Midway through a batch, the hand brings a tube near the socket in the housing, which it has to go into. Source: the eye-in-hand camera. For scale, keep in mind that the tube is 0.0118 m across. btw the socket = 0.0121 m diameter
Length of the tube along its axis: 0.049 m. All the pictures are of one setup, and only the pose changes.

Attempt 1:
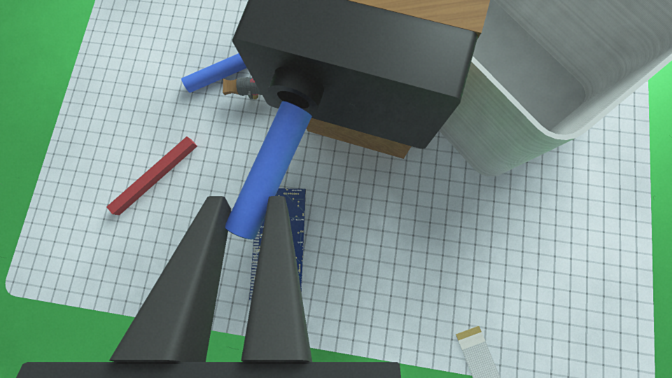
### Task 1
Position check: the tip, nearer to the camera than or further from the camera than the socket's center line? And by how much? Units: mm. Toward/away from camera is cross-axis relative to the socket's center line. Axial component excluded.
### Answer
1 mm further

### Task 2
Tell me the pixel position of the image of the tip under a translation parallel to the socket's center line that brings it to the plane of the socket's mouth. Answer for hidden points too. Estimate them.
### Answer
(299, 103)

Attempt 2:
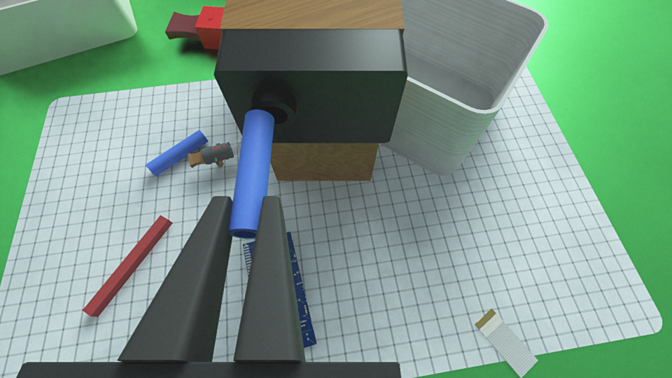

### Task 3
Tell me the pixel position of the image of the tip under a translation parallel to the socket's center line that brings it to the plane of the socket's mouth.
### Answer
(260, 114)

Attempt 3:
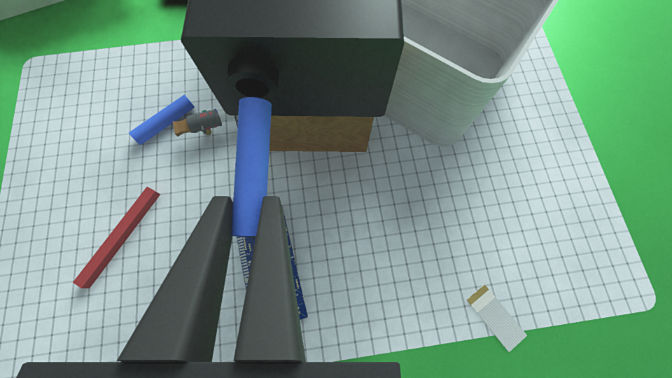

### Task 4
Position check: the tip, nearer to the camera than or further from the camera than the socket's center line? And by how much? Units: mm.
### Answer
2 mm further

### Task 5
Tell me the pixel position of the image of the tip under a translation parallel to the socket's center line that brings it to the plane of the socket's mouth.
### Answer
(256, 92)

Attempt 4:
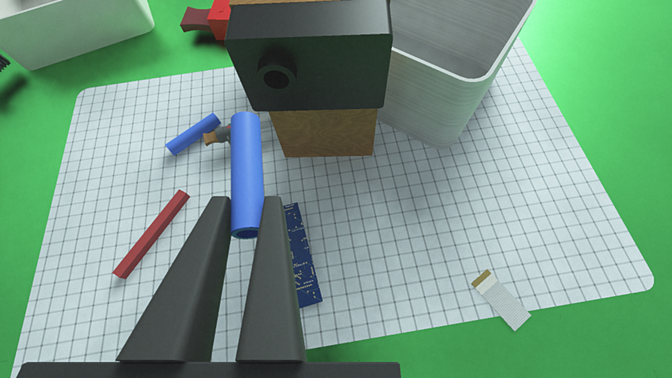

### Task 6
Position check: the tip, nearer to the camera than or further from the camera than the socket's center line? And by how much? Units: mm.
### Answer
5 mm nearer

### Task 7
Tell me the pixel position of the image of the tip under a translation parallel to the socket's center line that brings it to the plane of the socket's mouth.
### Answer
(253, 67)

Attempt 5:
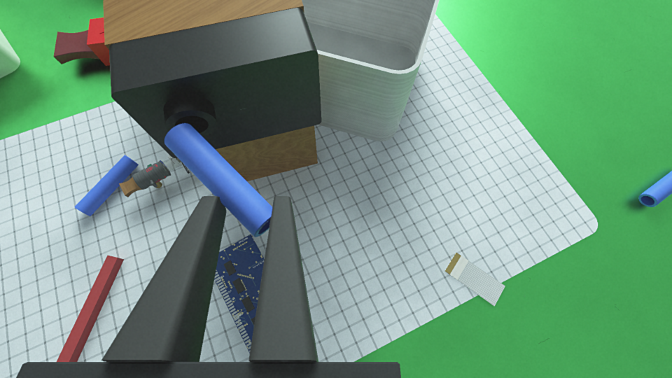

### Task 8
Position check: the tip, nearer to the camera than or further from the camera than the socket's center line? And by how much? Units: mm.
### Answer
0 mm

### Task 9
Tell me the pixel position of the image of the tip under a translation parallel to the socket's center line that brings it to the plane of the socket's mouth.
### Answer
(177, 125)
